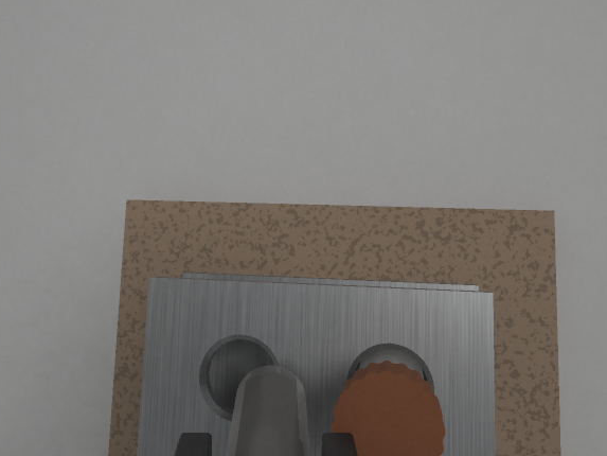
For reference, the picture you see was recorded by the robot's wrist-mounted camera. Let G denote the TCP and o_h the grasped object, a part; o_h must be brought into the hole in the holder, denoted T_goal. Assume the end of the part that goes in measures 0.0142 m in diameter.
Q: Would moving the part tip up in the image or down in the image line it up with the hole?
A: up
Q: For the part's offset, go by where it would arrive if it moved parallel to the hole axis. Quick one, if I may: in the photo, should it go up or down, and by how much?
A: Up, 3.3 mm
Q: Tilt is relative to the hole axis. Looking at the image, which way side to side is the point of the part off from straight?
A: Left
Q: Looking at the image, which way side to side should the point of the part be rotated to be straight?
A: Right
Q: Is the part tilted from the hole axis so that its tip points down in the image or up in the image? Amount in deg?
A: 10° up
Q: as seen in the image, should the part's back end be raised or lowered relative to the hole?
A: it should be raised.
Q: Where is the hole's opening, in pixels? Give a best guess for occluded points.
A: (239, 378)
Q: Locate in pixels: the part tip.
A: (270, 397)
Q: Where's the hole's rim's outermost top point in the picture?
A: (240, 340)
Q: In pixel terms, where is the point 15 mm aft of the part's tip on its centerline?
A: (269, 431)
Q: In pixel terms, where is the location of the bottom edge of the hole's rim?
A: (239, 416)
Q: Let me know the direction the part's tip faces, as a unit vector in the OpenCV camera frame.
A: [-0.01, -0.02, 1.00]
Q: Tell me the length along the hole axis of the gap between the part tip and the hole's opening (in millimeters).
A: 1.7
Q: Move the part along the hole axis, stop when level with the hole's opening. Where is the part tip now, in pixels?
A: (272, 396)
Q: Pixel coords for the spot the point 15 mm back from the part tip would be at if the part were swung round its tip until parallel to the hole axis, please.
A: (255, 416)
